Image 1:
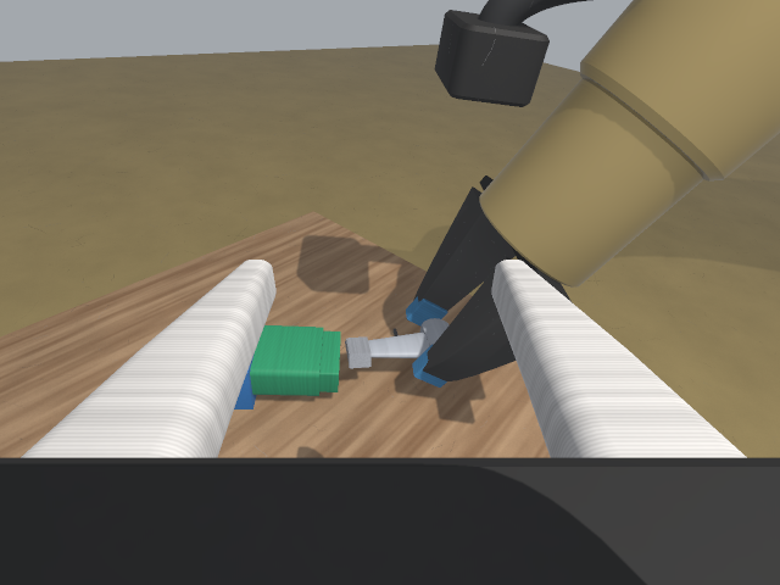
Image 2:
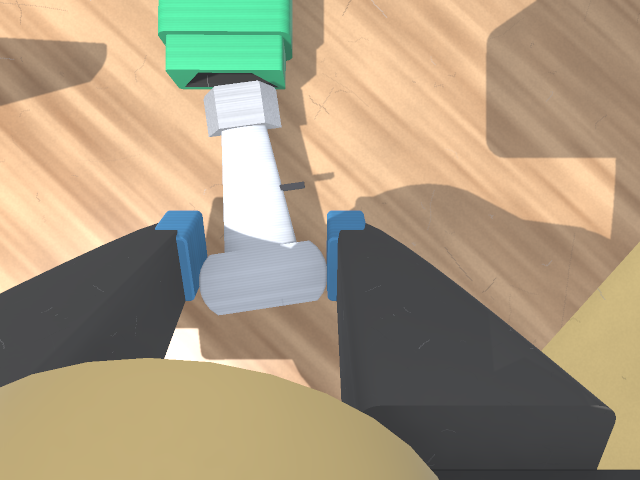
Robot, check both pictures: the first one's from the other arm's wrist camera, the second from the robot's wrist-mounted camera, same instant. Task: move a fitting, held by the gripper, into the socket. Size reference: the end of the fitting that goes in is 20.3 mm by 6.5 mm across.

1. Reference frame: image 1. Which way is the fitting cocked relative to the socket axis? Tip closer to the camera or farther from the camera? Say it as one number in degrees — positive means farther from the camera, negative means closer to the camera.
-6

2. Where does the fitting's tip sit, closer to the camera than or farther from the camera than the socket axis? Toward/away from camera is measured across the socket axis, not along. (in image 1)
Closer

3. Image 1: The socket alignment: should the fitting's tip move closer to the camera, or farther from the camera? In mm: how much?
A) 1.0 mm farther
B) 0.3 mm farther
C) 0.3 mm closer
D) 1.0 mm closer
A
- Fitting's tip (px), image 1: (347,350)
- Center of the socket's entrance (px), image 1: (339,360)
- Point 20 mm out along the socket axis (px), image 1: (377,362)
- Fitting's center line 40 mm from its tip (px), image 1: (419,345)
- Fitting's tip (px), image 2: (237,87)
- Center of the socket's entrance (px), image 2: (228,80)
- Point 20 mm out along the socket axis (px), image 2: (227,150)
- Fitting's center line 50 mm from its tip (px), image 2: (264,270)
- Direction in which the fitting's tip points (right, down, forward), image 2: [-0.15, -0.99, 0.03]
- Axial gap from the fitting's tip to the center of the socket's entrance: 3.8 mm
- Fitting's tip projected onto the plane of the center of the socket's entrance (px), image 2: (237,73)
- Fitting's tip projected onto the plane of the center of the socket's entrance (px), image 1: (340,350)

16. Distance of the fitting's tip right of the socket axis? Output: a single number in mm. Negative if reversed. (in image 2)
2.5
